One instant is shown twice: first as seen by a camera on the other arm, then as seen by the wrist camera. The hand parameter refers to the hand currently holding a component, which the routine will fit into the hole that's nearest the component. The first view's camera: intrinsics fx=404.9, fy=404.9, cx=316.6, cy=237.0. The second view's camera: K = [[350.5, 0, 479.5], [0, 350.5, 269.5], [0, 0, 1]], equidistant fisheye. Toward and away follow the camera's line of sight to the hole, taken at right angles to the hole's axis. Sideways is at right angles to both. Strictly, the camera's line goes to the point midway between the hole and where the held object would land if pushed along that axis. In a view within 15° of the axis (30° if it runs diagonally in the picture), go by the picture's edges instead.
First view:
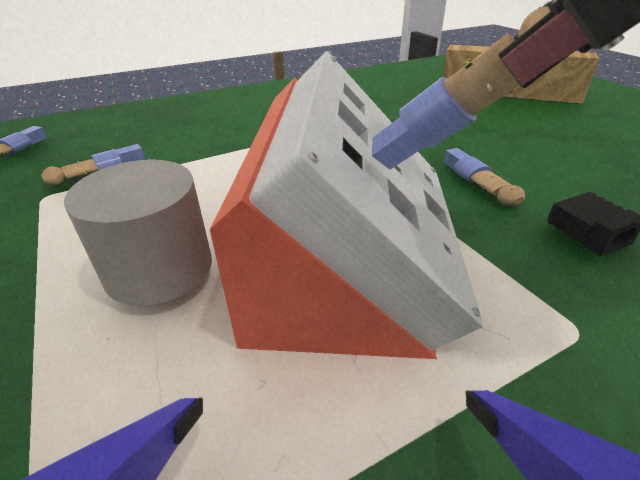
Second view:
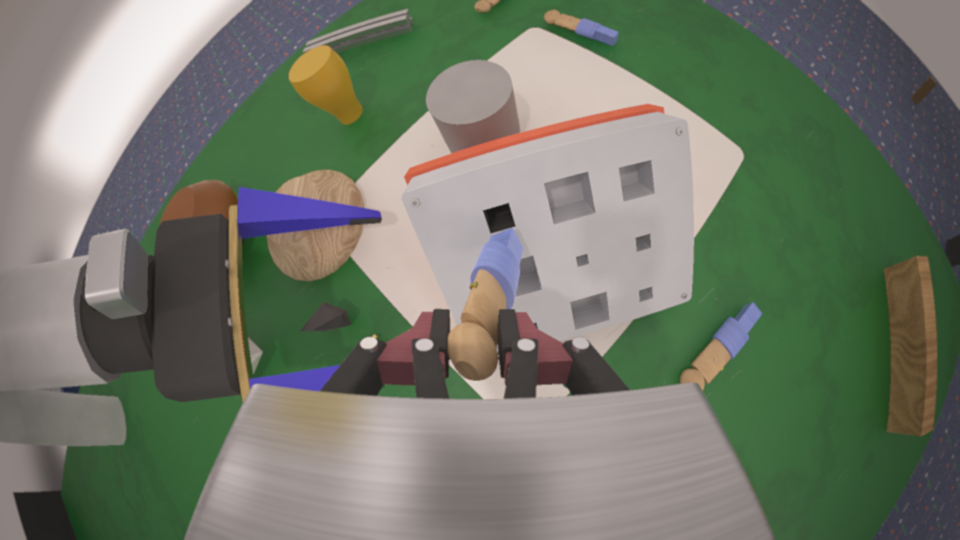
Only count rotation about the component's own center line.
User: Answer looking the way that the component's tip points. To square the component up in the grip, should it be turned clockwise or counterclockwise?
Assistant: clockwise
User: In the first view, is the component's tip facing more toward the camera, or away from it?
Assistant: away
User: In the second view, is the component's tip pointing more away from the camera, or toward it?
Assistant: away
